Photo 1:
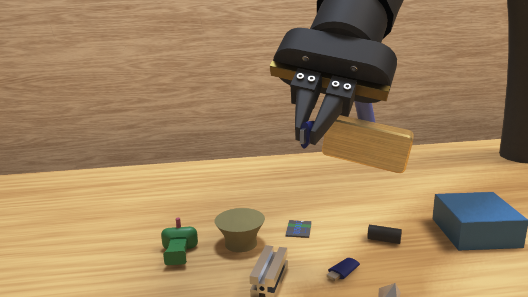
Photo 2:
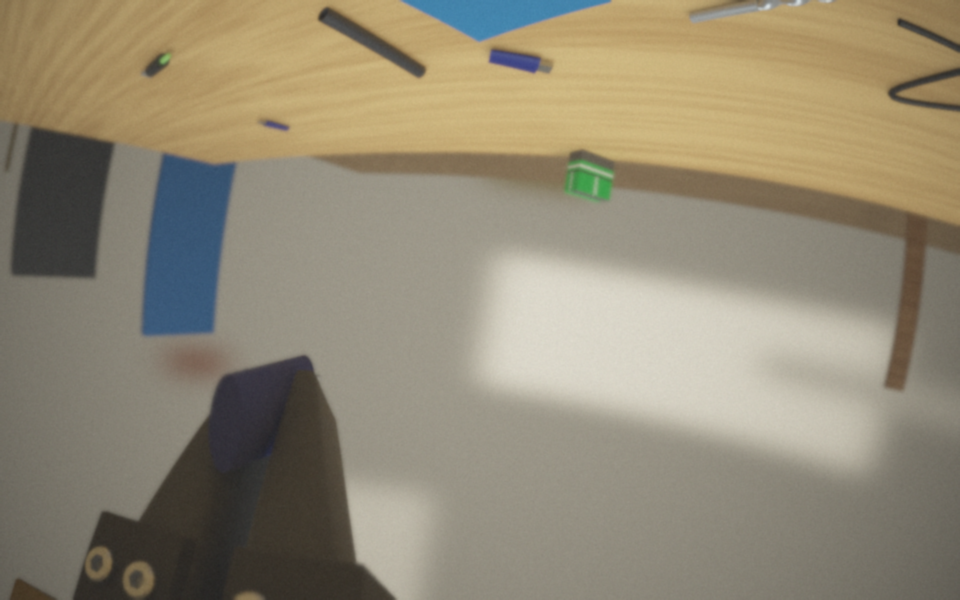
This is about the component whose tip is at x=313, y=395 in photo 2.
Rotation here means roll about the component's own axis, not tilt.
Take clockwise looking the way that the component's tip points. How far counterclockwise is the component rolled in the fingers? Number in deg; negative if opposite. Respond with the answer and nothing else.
-11
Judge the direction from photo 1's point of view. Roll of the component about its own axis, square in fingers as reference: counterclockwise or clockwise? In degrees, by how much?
Counterclockwise, 11°
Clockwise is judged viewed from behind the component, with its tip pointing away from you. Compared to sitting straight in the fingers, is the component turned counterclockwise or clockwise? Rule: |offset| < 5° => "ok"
Clockwise
